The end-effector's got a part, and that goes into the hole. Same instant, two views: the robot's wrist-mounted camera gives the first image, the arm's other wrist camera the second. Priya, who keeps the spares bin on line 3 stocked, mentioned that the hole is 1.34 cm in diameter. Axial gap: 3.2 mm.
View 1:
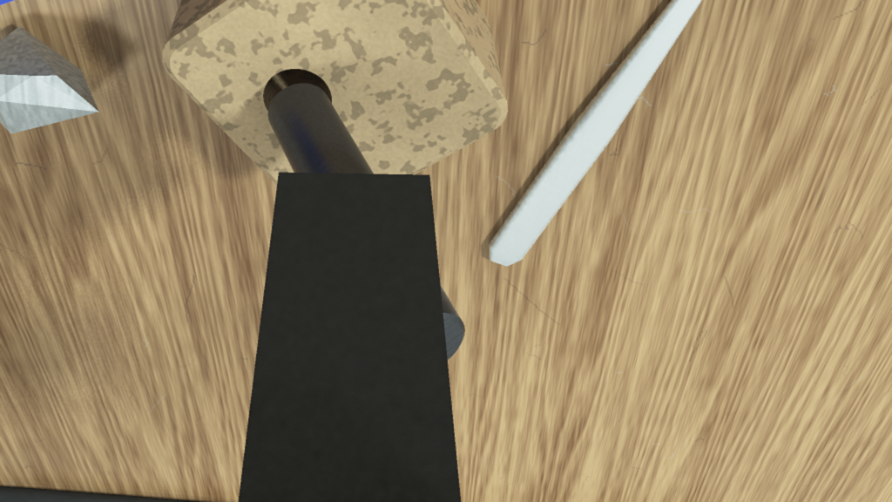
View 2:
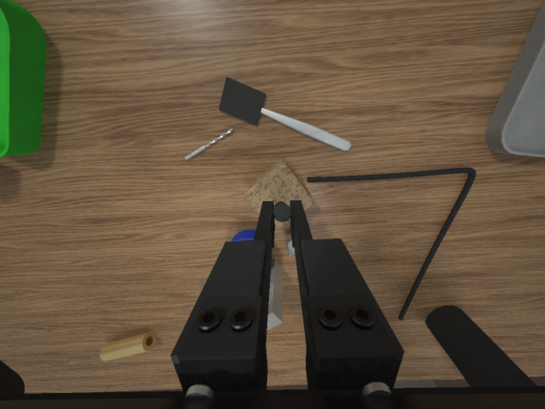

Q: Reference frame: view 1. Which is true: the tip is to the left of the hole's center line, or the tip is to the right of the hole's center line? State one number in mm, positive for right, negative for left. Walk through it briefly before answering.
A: Tip at (298, 109), hole at (297, 98)
Gap along the axis ≈ 3.2 mm
Pushed straight in, it lands at (299, 100)
Its miss has a component of 1.8 px right
Scale that way ≈ 5.16 px/mm
Offset = 1.8 / 5.16 = 0.3 mm
Final answer: 0.3

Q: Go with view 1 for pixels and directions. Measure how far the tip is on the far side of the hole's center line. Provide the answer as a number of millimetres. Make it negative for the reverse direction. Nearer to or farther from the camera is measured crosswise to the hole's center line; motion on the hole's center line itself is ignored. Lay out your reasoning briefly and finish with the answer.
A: View 1: tip at (298, 109), hole at (297, 98)
View 2: tip at (281, 208), hole at (281, 207)
Let g be the gap along the axis, d the offset away from view 1's camera, and s the offset to the right in view 1
s ≈ 0.3 mm
In view 1 it looks 2.0 mm out along the axis: 0.53 g + 0.85 d = 2.0
In view 2 it looks 0.4 mm across the axis (right is positive): 0.99 d + 0.11 s = 0.4
Solving: g = 3.2 mm, d = 0.4 mm
Final answer: 0.4
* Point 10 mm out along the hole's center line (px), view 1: (294, 127)
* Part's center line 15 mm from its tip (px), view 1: (322, 152)
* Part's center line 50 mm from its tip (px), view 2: (282, 211)
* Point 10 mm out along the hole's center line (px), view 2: (281, 211)
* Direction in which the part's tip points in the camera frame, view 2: [0.01, -0.03, 1.00]
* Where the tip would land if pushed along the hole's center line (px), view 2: (281, 207)
